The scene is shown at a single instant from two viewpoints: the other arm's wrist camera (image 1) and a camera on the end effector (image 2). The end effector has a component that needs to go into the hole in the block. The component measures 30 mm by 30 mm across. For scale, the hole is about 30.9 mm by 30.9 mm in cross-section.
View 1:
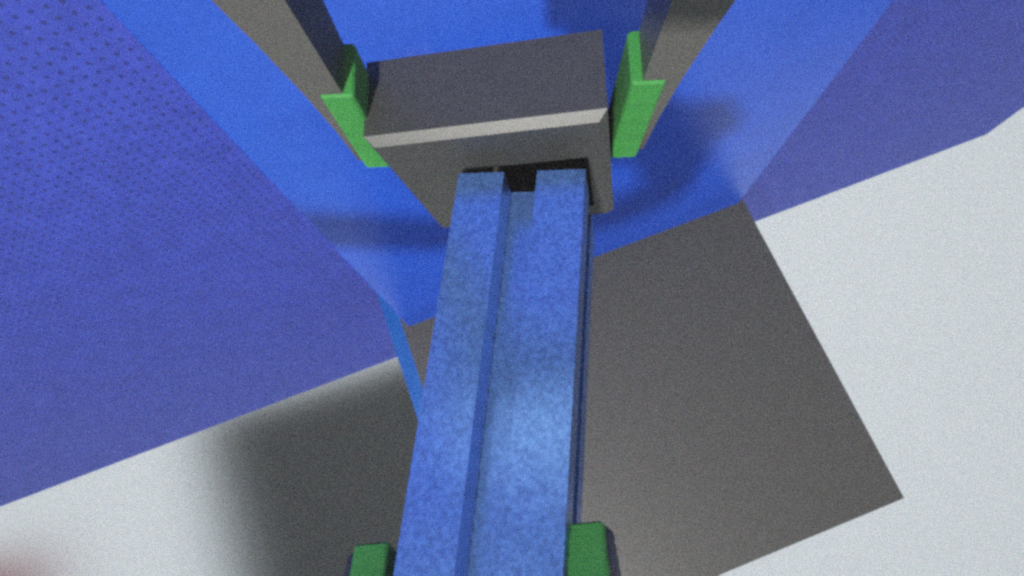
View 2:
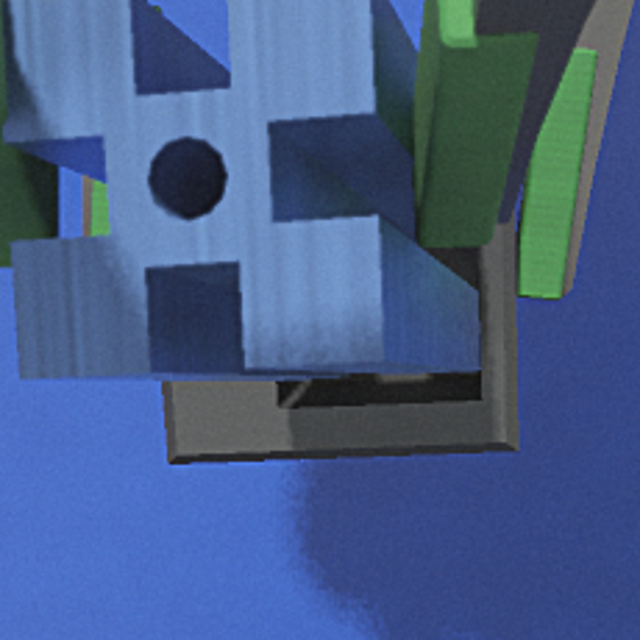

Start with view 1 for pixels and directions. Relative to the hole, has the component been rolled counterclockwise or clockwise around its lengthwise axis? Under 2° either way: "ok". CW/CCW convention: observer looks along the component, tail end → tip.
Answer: ok

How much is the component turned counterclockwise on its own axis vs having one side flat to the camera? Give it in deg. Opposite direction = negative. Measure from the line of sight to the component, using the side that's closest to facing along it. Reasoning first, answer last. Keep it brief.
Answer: Across its tip, its midline runs from [474, 207] to [590, 205]
Square to the camera, that would run from [472, 201] to [589, 212]
So it's rolled about 12° counterclockwise
Answer: 12

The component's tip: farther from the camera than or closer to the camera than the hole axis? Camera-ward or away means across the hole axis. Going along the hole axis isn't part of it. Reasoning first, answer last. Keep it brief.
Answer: Tip at [531, 206], hole at [532, 189]
Gap along the axis ≈ 7.2 mm
Pushed straight in, it lands at [530, 180]
Its miss has a component of 8.9 px closer to the camera
Scale that way ≈ 1.6 px/mm
Offset = 8.9 / 1.6 = 5.6 mm
Answer: Closer

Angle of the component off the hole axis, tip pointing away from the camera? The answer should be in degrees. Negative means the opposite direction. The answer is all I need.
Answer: 10

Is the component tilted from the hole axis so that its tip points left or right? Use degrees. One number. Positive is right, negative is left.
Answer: 6

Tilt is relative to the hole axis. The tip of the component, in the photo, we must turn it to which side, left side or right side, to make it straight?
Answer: left
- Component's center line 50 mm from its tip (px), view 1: [511, 399]
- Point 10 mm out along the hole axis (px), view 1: [534, 224]
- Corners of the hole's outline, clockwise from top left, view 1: [461, 170], [587, 157], [594, 205], [489, 215]
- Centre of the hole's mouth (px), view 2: [374, 302]
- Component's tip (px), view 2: [372, 270]
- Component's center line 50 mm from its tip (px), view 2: [314, 241]
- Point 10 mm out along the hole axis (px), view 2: [372, 312]
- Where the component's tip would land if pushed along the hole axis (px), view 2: [374, 263]
